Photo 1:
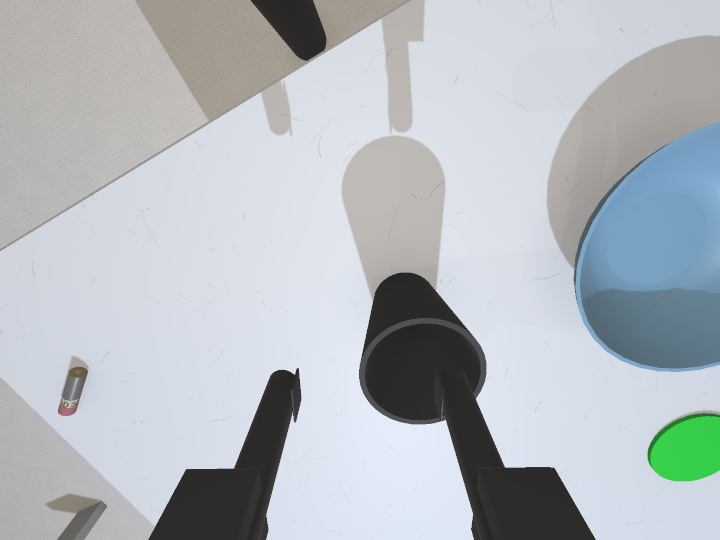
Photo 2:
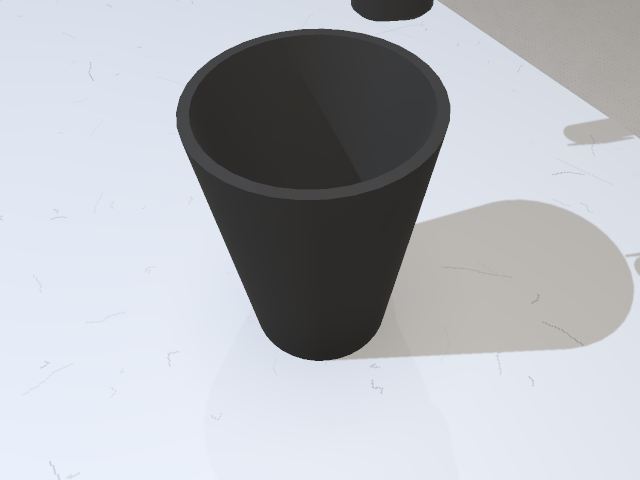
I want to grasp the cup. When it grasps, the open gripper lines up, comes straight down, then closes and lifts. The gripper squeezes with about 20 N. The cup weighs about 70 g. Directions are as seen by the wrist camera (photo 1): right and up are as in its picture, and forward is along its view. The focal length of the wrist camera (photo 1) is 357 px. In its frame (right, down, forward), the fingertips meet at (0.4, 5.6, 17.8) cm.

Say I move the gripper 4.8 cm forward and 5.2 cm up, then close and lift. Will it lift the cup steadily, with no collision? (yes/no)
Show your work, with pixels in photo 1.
Open fingertips: (312, 278) and (418, 276)
Their height above the table: 7.1 cm
Way in: clear.
Between the pads: nothing. They close 0.3 cm to the side of it.
Answer: no
